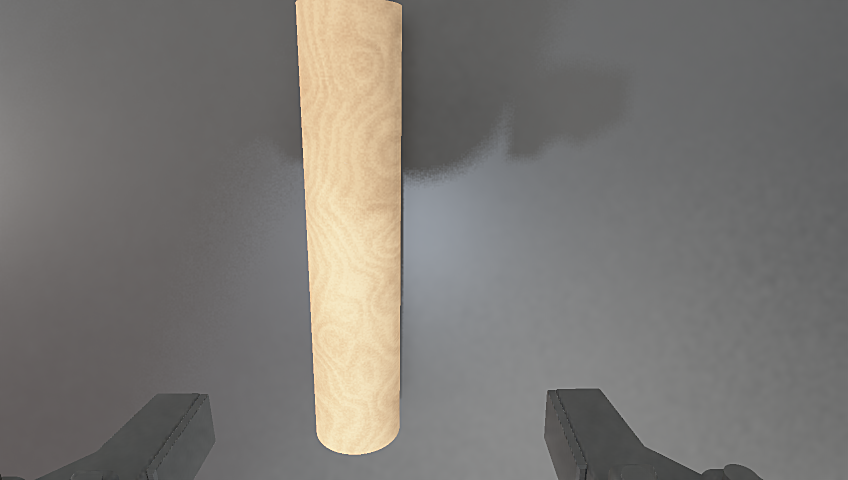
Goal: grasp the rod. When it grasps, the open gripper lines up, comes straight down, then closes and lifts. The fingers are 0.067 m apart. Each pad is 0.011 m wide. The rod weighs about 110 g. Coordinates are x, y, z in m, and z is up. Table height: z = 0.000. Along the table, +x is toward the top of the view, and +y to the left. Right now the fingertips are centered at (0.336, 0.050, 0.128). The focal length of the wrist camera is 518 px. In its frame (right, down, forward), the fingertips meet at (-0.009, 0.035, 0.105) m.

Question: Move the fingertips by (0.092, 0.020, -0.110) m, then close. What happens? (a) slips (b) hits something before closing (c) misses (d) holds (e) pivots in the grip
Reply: d
